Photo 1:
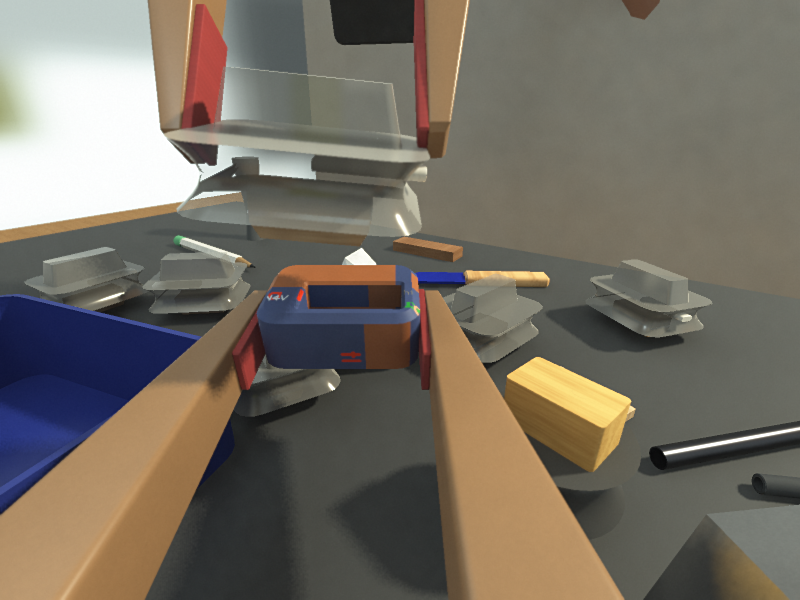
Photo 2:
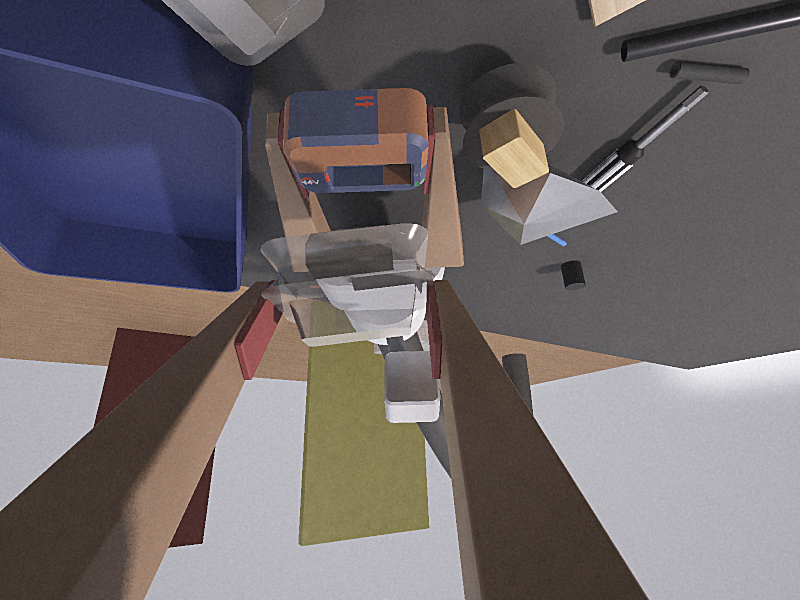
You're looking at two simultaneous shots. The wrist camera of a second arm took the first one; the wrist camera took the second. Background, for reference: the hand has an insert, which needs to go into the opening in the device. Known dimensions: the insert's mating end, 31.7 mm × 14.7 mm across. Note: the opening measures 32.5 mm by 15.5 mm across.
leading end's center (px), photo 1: x=314, y=234
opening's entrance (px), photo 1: x=351, y=294
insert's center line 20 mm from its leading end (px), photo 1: x=313, y=162
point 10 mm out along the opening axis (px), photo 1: x=349, y=267
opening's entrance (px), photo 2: x=370, y=177
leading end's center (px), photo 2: x=349, y=237
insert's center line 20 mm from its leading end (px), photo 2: x=353, y=285
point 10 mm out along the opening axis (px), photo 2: x=370, y=200
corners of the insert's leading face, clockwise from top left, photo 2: x=310, y=233, x=382, y=225, x=384, y=240, x=317, y=247
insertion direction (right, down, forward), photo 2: [-0.03, -0.97, 0.24]
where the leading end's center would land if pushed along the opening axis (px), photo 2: x=349, y=184
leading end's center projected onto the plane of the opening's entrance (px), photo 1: x=322, y=301

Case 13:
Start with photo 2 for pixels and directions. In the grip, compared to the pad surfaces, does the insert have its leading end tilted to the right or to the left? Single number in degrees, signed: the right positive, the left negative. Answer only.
-7

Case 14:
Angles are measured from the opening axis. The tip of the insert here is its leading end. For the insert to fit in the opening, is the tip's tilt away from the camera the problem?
Yes

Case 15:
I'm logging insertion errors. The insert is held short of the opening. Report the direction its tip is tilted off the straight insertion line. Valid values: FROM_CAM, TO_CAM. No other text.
FROM_CAM

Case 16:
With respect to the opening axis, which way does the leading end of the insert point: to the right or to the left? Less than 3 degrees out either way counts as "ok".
left

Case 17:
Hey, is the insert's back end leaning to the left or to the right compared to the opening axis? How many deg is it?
5 degrees right

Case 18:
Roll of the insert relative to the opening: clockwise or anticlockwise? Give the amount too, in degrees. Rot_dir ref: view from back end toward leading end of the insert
0 degrees

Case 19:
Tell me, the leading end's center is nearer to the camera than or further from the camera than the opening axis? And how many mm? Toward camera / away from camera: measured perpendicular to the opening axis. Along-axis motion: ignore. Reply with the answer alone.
5.4 mm further

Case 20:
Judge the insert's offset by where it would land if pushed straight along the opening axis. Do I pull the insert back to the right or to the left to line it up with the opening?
right

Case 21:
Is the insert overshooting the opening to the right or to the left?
left

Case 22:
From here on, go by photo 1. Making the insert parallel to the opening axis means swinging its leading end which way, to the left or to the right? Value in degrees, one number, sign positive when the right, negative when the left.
6
